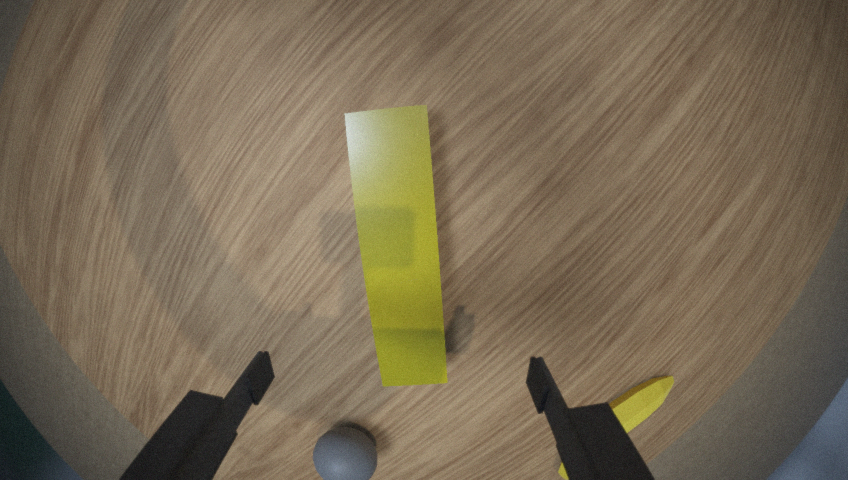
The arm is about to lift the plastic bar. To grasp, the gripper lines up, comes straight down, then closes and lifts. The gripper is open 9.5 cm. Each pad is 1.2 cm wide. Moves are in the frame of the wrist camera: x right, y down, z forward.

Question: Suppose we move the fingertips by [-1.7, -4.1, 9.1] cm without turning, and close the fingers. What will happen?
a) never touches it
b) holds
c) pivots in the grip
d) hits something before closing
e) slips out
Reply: b

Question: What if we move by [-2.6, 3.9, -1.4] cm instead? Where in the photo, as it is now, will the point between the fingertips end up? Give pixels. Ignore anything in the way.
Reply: [326, 474]

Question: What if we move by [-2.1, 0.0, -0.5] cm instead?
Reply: [333, 375]
